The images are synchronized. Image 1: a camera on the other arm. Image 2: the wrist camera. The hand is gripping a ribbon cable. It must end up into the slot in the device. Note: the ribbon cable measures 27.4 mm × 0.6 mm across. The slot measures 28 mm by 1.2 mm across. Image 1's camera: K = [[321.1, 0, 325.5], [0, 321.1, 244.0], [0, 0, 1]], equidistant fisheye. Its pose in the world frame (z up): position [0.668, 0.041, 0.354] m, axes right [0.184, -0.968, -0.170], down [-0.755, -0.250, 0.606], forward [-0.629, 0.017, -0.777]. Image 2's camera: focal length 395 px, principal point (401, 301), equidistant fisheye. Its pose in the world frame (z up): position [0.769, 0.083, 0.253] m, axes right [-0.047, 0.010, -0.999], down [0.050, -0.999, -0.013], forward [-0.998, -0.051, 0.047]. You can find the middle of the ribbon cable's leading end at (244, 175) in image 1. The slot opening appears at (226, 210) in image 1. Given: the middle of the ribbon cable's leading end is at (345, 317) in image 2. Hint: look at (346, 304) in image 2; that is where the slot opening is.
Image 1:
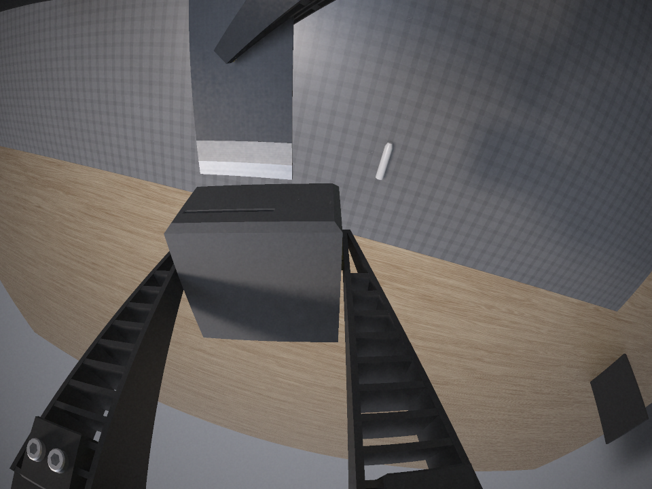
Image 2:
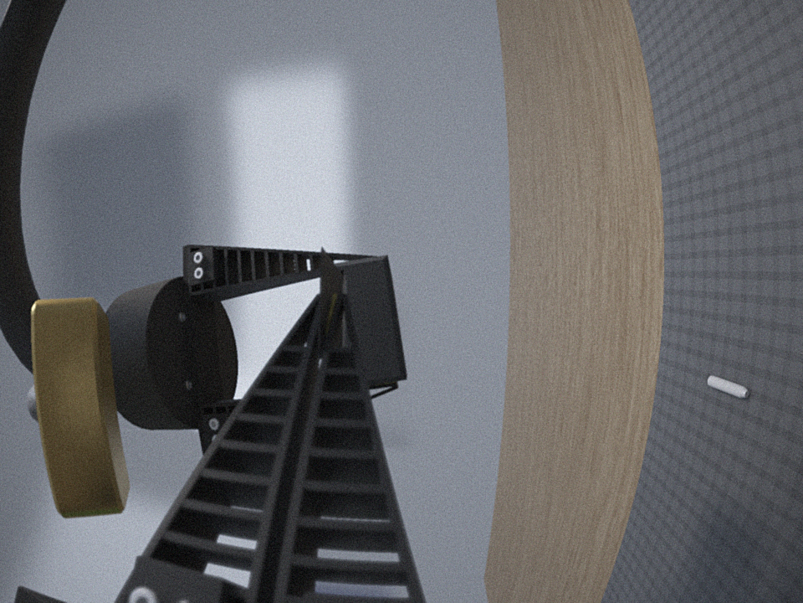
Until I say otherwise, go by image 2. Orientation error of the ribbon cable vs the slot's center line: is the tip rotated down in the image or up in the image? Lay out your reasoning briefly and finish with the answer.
Tip at (345, 317)
50 mm back along its center line: (321, 303)
If it were straight, that would be at (313, 296)
The difference has a component of 6.4 px down in the image
At about 4.01 px/mm, that's 6.4 / 4.01 = 1.6 mm
Its tail end leans asin(1.6 / 50) = 2° that way, so its tip points up in the image
Answer: up
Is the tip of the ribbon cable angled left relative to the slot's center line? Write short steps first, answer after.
Tip at (345, 317)
50 mm back along its center line: (321, 303)
If it were straight, that would be at (313, 296)
The difference has a component of 8.3 px right
At about 3.91 px/mm, that's 8.3 / 3.91 = 2.1 mm
Its tail end leans asin(2.1 / 50) = 2° that way, so its tip points left
Answer: yes
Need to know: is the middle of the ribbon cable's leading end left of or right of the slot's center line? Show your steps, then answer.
Tip at (345, 317), slot at (346, 304)
Gap along the axis ≈ 10.8 mm
Pushed straight in, it lands at (349, 320)
Its miss has a component of 3.4 px right
Scale that way ≈ 2.47 px/mm
Offset = 3.4 / 2.47 = 1.4 mm
Answer: right
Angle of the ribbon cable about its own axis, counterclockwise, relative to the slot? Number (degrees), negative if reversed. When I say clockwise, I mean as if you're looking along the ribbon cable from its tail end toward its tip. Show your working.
Across its tip, its midline runs from (344, 353) to (345, 282)
Matched to the slot, that would run from (350, 352) to (340, 282)
So it's rolled about 9° clockwise
Answer: -9
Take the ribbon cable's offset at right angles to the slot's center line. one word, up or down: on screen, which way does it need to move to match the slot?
up
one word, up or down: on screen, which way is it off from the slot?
down
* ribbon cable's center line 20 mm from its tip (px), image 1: (239, 103)
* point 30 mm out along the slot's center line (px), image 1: (211, 109)
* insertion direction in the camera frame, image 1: [0.00, 0.80, 0.59]
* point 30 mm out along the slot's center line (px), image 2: (332, 291)
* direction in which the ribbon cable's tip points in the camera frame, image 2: [-0.02, 0.11, 0.99]
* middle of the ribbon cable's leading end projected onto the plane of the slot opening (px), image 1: (248, 209)
